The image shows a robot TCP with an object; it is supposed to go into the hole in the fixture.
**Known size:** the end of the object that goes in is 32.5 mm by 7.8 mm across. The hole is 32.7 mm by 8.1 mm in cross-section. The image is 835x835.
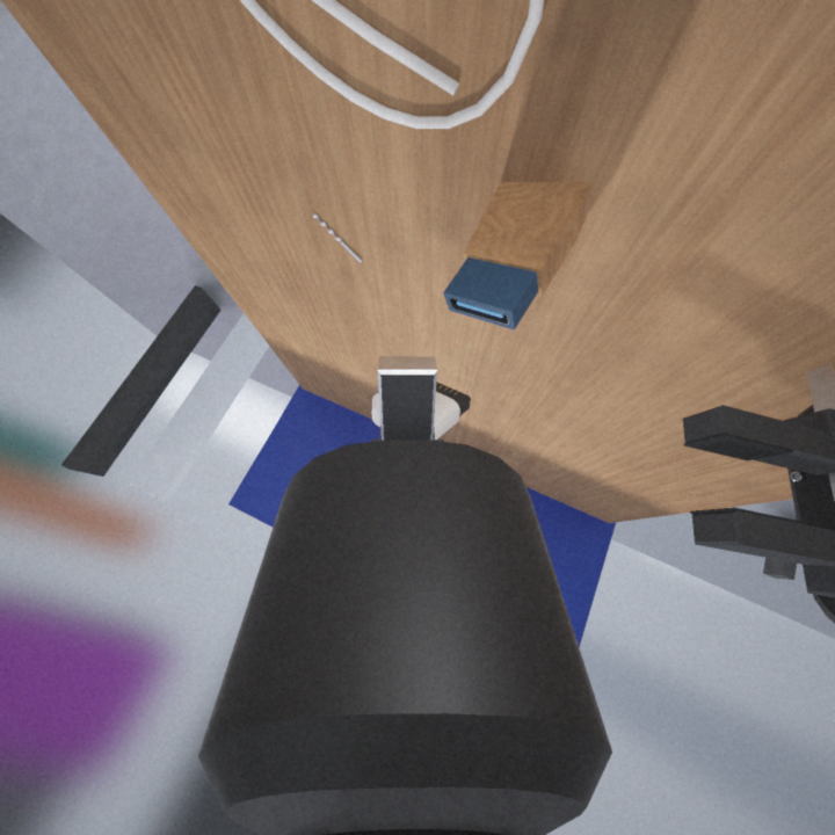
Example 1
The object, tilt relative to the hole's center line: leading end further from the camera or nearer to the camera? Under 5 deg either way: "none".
Further

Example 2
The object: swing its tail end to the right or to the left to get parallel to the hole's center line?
Right

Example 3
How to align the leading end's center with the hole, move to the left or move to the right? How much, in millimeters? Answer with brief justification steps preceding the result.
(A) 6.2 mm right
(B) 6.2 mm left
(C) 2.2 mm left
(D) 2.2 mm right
Leading end at [441, 390], hole at [478, 310]
Gap along the axis ≈ 45.2 mm
Pushed straight in, it lands at [488, 317]
Its miss has a component of 12.4 px to the right
Scale that way ≈ 2.01 px/mm
Offset = 12.4 / 2.01 = 6.2 mm
Answer: B
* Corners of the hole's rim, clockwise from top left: [449, 297], [506, 314], [508, 324], [452, 308]
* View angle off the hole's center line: 60 deg
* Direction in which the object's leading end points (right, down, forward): [0.64, -0.47, 0.61]
